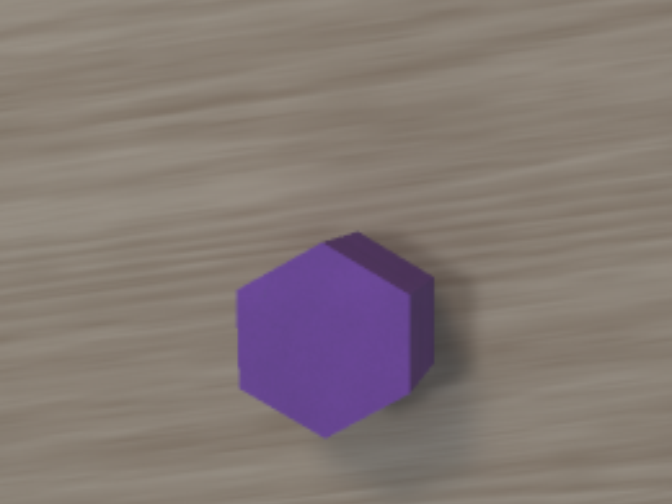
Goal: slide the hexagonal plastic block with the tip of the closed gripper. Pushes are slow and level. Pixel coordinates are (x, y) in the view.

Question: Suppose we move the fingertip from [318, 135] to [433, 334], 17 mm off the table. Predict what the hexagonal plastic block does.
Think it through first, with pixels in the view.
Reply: In the view, it goes mostly down.
The center of mass is at [342, 329]. Projected to the push's height, it's at [338, 332].
The push's line passes right of the center of mass.
Pushing down, right of the center of mass, turns it clockwise.
Answer: It slides, and turns clockwise by about 65° (seen from above).
